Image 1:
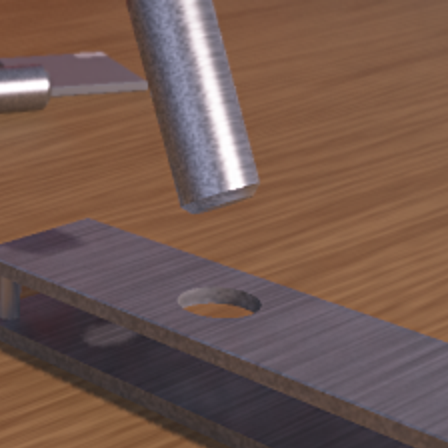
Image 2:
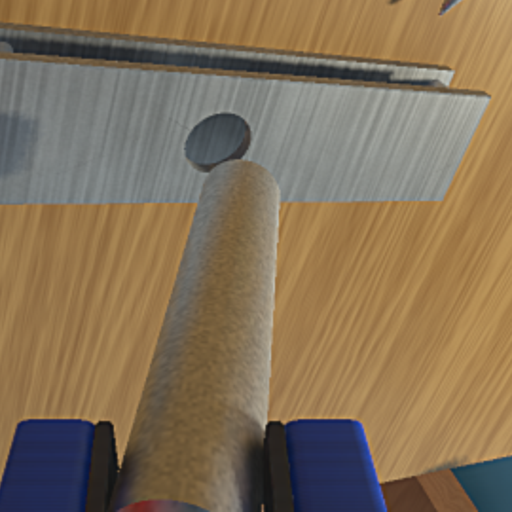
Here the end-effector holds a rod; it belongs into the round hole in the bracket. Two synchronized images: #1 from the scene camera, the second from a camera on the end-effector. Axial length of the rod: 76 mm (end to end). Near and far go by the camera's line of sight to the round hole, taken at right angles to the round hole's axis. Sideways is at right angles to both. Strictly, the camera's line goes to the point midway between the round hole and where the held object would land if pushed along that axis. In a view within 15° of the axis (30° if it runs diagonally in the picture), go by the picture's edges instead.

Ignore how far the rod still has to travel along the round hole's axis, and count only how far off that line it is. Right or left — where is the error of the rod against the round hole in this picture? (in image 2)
Left

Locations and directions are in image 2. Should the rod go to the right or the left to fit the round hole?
It should go to the right.

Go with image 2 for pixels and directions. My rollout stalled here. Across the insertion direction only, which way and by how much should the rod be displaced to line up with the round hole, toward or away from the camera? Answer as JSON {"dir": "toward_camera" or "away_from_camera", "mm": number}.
{"dir": "away_from_camera", "mm": 3}

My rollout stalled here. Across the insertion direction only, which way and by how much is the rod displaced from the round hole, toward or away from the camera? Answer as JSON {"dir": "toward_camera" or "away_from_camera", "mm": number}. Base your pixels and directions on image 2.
{"dir": "toward_camera", "mm": 3}

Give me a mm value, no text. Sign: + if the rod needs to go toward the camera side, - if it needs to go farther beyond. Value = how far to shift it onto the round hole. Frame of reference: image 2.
-3

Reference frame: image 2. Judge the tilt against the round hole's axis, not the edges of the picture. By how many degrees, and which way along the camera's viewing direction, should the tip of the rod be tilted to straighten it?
22° toward the camera

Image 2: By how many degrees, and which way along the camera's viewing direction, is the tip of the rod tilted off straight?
22° away from the camera

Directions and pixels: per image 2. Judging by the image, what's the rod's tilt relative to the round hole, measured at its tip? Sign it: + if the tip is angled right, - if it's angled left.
19°
